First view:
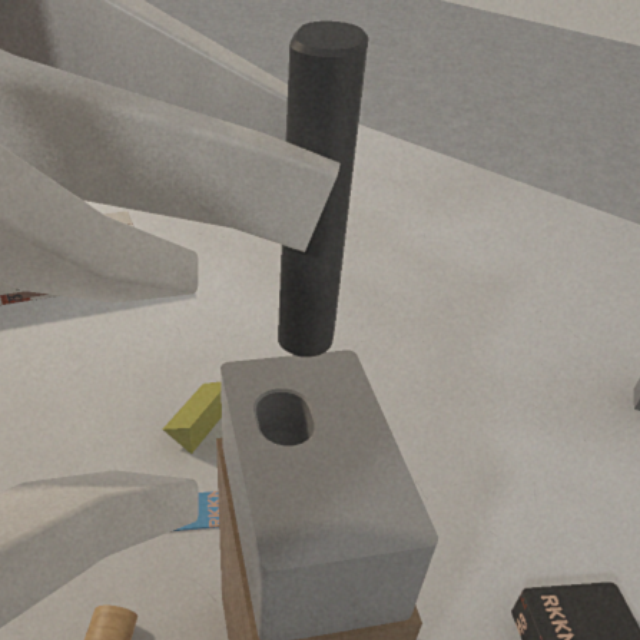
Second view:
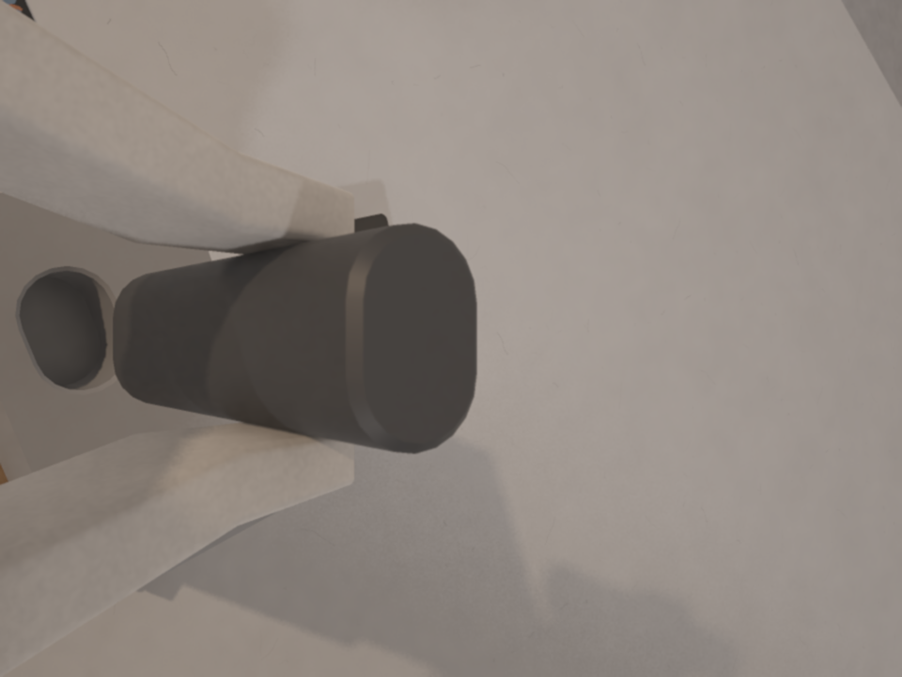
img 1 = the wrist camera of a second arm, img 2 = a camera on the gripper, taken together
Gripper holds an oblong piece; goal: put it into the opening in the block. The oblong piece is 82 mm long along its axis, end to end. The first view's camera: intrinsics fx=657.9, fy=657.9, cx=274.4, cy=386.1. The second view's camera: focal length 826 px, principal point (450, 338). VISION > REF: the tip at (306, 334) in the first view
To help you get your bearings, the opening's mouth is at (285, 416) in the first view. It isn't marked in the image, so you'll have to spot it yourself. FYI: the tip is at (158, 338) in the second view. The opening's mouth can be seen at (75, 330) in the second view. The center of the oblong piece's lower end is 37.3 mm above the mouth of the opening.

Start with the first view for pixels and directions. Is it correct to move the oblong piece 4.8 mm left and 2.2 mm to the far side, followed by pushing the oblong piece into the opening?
No. Turn the oblong piece 21° counterclockwise, as seen from its back end. Then make that move, and guide it straight in.
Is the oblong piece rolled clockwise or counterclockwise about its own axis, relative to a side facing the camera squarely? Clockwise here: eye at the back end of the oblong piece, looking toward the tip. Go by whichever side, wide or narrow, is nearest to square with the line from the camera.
clockwise
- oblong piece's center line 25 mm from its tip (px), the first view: (312, 262)
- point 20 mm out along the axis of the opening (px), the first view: (287, 371)
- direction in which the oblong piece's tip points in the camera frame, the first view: [-0.03, 0.73, 0.68]
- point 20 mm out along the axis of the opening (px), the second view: (102, 329)
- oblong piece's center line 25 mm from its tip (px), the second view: (210, 338)
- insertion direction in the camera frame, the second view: [-0.61, 0.00, 0.79]
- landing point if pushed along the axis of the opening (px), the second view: (100, 339)
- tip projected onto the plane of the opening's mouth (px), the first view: (298, 421)
